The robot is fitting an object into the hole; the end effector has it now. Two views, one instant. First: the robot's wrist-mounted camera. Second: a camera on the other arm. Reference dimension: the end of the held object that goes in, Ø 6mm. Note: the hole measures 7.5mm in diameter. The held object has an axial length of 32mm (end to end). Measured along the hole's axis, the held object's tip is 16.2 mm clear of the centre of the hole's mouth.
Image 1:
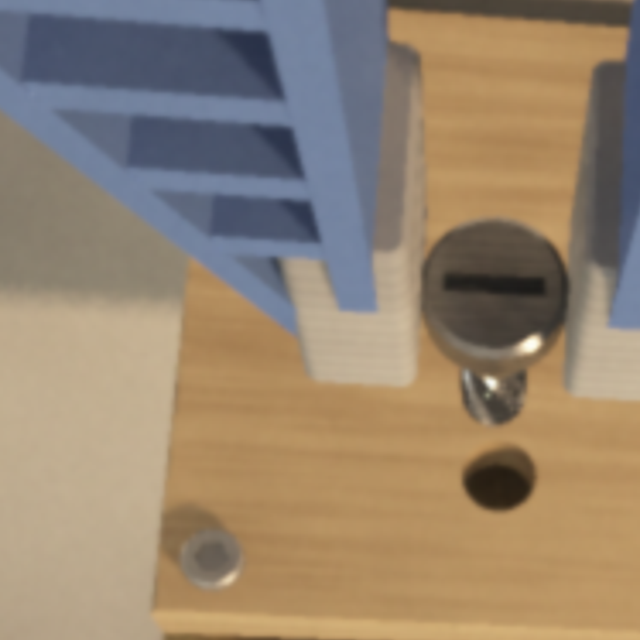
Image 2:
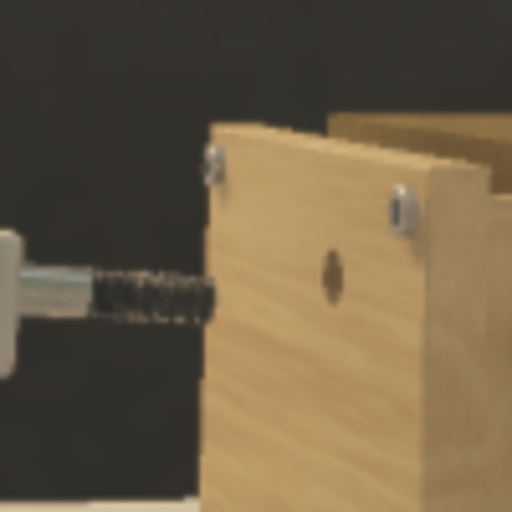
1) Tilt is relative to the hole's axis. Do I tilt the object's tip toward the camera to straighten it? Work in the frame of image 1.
Yes.

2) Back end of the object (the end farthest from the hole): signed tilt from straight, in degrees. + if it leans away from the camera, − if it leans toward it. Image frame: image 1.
-5°

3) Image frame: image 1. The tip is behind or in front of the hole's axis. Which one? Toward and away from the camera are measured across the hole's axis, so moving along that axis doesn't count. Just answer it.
Behind

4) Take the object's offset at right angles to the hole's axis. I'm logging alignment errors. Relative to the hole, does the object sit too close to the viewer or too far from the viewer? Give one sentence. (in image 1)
It sits too far from the viewer.

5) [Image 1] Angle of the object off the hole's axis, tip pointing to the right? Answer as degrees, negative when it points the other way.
+1
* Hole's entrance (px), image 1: (499, 475)
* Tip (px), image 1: (493, 396)
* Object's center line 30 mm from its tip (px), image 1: (494, 292)
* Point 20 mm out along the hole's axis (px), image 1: (504, 407)
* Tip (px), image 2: (210, 301)
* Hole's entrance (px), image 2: (332, 277)
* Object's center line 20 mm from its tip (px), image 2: (51, 291)
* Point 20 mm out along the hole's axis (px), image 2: (178, 281)
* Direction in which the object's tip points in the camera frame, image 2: [0.92, 0.16, 0.36]
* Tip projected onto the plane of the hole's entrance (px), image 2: (334, 298)
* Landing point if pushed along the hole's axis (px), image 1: (490, 452)

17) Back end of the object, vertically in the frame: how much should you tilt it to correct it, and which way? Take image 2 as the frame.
5°, down

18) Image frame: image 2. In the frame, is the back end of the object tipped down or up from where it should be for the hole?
up
